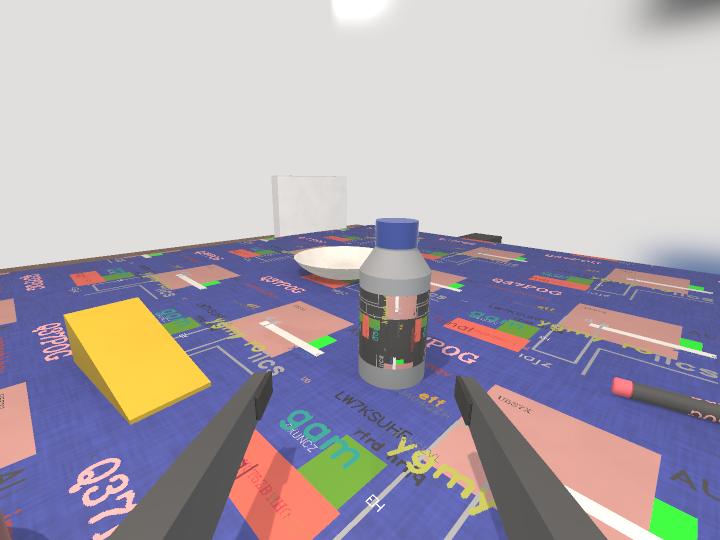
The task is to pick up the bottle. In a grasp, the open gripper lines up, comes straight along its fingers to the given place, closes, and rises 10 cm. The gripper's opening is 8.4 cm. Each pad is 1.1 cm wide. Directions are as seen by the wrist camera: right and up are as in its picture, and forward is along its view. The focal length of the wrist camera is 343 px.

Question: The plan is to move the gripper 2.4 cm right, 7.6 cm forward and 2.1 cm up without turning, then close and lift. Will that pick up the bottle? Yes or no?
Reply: Yes
